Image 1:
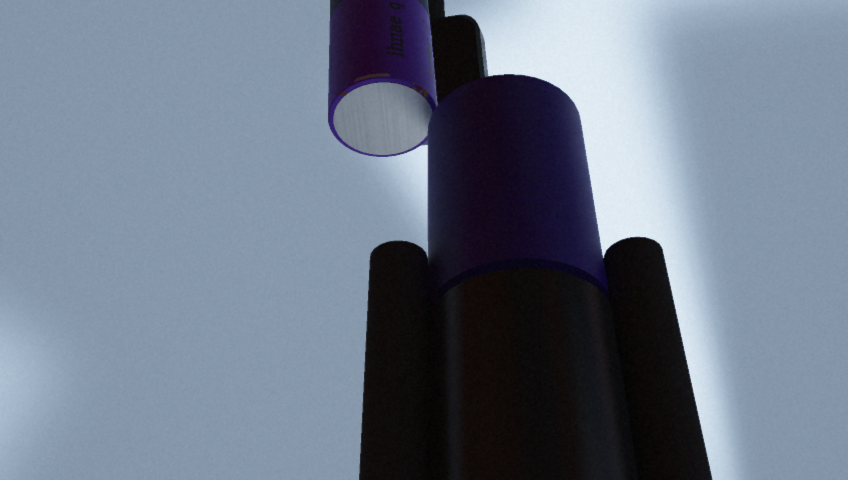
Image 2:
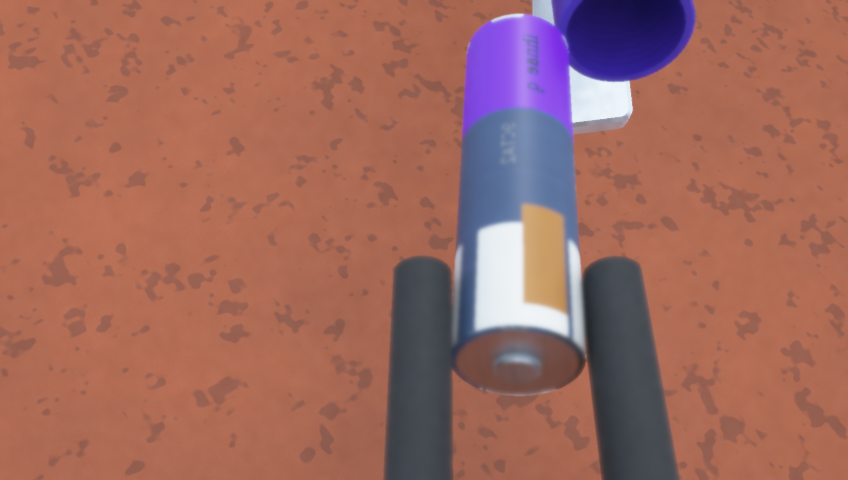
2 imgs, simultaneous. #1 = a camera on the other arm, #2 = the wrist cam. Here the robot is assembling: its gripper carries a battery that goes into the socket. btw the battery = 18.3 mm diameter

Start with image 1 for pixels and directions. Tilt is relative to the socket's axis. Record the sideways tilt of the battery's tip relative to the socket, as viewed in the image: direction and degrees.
Right, 3°

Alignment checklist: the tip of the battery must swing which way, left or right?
left

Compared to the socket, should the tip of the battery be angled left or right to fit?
Left.

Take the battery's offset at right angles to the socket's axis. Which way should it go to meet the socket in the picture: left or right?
Right
